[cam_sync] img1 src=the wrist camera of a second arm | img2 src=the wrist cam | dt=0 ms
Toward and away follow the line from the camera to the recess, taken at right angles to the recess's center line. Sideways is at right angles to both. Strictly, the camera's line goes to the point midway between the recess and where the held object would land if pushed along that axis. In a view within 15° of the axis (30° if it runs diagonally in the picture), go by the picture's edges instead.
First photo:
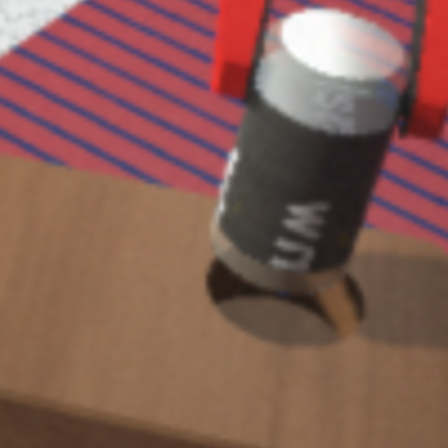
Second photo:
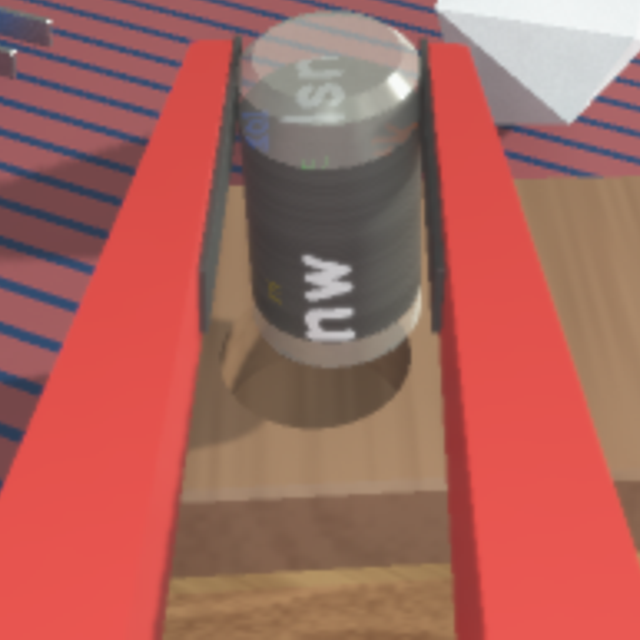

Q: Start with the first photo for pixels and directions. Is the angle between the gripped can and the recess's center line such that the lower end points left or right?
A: Left
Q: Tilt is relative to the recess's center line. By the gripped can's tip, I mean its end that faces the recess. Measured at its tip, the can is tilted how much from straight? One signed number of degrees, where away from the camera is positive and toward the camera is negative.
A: -2°
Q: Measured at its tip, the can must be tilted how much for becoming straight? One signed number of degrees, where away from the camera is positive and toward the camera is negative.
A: +2°
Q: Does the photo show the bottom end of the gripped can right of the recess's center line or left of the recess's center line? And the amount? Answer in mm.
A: Left, 2.7 mm
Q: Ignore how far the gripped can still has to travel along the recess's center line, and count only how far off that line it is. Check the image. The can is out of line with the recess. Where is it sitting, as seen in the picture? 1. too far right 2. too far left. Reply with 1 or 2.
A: 2
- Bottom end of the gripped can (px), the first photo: [276, 256]
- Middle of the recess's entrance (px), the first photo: [285, 292]
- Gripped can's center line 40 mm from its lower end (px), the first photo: [340, 48]
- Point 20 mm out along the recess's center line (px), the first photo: [309, 195]
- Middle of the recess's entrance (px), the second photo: [316, 353]
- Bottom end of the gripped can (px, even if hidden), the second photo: [338, 313]
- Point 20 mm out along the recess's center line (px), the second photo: [319, 233]
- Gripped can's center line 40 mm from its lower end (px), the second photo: [328, 59]
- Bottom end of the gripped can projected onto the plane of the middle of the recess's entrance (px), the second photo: [337, 353]
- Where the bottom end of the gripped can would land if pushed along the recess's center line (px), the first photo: [268, 288]
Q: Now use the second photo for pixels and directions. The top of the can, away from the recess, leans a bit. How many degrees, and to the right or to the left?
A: 3° to the left
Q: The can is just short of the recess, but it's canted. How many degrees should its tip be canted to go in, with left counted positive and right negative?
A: +3°
